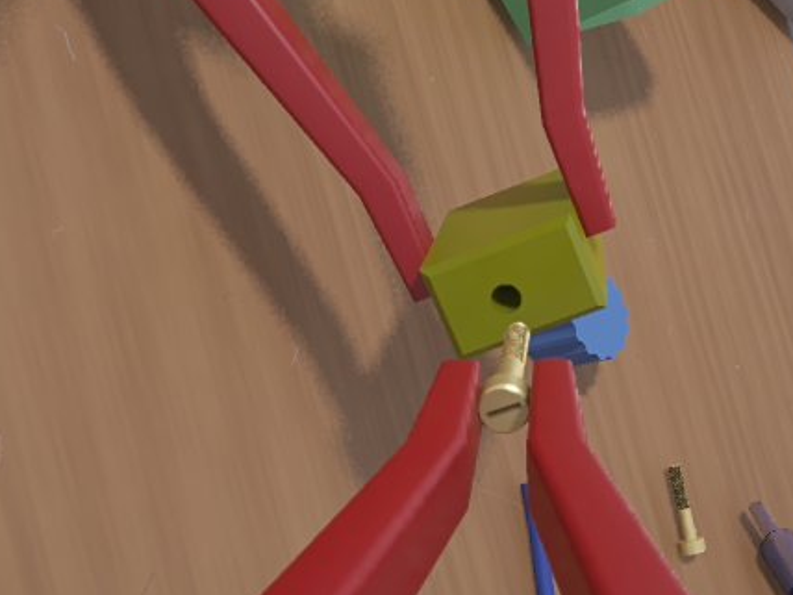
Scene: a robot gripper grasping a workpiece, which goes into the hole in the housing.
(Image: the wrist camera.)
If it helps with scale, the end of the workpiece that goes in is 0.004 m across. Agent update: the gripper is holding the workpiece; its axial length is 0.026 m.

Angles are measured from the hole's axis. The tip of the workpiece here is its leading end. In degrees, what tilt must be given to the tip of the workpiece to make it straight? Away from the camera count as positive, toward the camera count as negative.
+4°

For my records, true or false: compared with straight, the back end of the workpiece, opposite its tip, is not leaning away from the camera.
False

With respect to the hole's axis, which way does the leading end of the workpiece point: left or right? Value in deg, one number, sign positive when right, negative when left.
1

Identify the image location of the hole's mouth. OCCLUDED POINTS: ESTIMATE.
[506, 299]

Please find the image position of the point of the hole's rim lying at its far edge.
[503, 313]

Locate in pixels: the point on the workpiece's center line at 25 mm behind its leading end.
[504, 408]

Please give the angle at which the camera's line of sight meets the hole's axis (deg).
19 deg

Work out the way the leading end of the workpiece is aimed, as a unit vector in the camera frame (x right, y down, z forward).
[0.03, -0.30, 0.95]

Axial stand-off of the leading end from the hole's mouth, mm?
12.5 mm

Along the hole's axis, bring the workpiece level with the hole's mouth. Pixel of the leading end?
[521, 308]

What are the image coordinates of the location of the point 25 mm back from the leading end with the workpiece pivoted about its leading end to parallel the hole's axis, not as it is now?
[507, 396]
